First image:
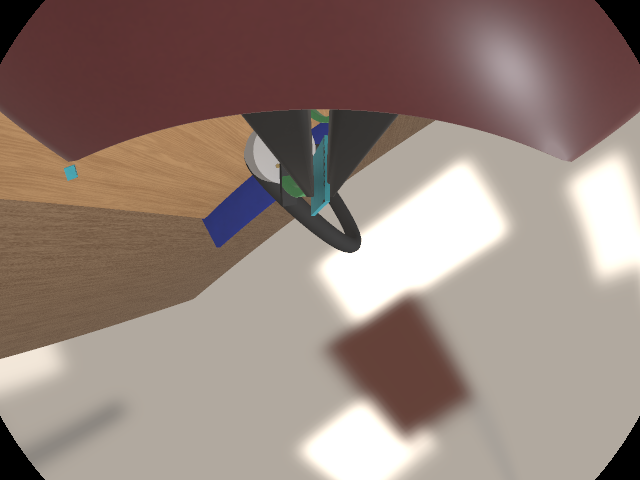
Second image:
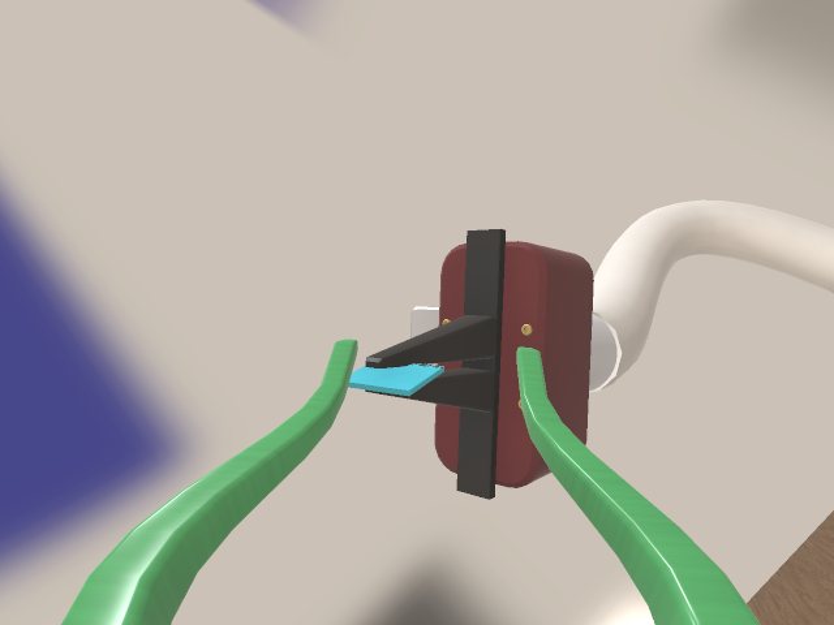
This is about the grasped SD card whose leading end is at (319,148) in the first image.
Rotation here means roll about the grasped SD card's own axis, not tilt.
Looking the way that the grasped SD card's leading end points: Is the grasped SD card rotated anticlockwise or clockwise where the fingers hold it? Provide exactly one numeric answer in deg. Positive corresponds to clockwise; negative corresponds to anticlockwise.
16
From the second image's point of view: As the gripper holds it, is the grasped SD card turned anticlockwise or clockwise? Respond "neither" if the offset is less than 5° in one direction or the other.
Anticlockwise
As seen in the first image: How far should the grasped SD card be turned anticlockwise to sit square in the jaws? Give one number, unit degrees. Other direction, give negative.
16
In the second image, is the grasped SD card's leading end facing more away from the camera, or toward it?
Toward
